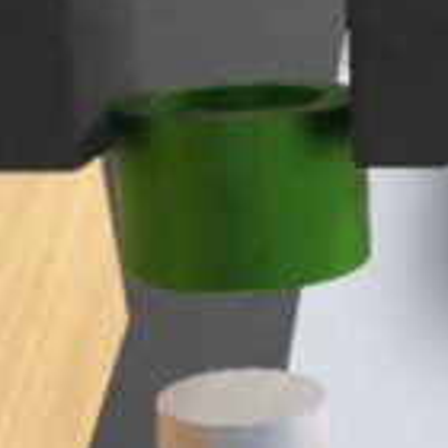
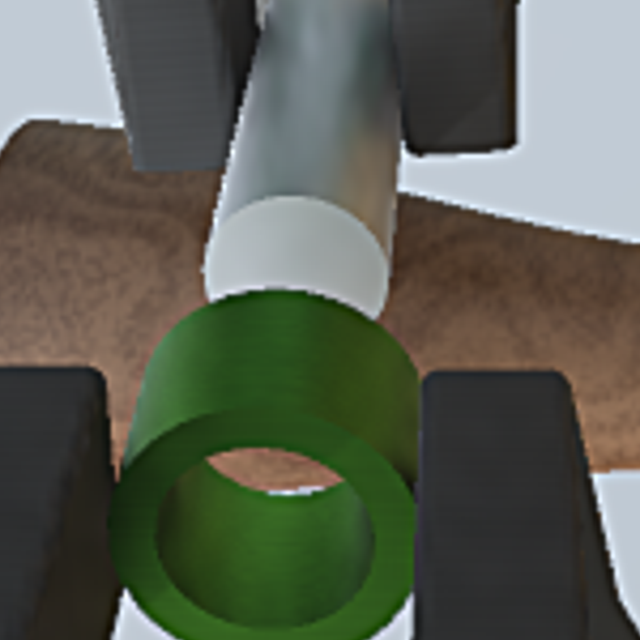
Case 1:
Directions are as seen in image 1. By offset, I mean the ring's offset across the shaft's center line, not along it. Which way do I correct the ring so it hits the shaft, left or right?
left
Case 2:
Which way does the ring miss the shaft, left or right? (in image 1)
right
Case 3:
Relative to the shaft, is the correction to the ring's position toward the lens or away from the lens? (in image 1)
Toward the lens
